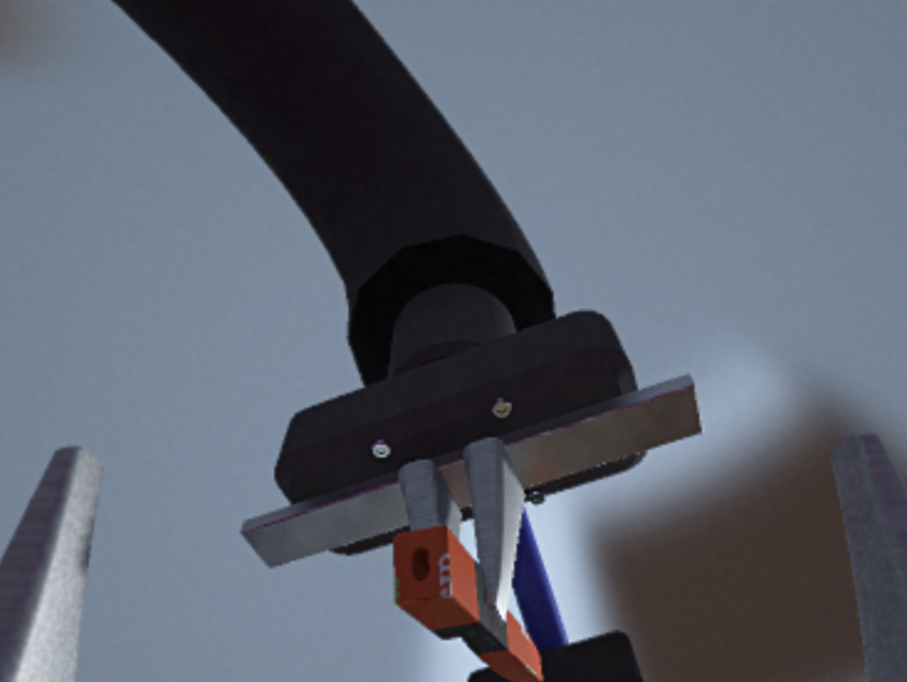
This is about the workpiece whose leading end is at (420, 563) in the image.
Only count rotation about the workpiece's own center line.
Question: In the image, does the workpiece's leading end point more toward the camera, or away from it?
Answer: Toward

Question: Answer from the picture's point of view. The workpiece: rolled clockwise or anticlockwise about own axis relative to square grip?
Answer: Clockwise

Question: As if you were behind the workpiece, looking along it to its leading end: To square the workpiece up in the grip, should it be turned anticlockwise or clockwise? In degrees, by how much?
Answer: Clockwise, 6°

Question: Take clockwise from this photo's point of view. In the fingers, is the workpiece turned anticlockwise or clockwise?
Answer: Clockwise

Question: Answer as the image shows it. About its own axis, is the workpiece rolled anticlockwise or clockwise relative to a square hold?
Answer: Clockwise
